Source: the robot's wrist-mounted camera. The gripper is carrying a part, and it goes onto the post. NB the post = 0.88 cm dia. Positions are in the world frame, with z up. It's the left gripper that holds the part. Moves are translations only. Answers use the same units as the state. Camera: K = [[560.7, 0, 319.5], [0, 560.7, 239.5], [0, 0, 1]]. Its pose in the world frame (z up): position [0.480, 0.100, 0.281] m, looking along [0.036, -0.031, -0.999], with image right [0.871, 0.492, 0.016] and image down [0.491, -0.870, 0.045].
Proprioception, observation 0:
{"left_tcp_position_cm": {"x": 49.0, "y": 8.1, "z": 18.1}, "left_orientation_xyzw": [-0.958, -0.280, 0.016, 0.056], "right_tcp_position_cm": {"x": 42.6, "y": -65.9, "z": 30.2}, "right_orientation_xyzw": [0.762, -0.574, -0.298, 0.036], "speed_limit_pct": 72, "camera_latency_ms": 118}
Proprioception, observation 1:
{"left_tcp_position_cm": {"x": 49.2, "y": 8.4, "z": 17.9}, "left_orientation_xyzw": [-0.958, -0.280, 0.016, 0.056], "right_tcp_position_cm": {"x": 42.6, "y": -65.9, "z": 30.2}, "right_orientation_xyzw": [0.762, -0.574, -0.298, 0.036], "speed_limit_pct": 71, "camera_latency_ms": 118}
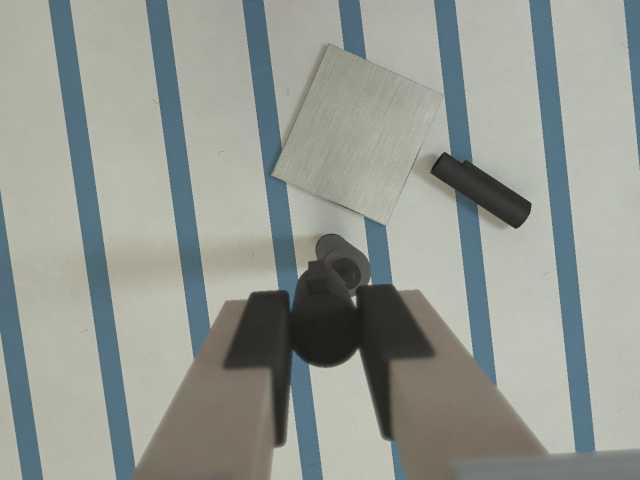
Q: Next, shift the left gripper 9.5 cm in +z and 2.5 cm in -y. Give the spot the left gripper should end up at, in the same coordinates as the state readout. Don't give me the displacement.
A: {"x": 49.2, "y": 5.9, "z": 27.4}
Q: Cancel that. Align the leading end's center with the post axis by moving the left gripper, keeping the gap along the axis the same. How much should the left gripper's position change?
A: {"x": 0.6, "y": 0.5, "z": 0.0}
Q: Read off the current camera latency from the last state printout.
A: 118 ms
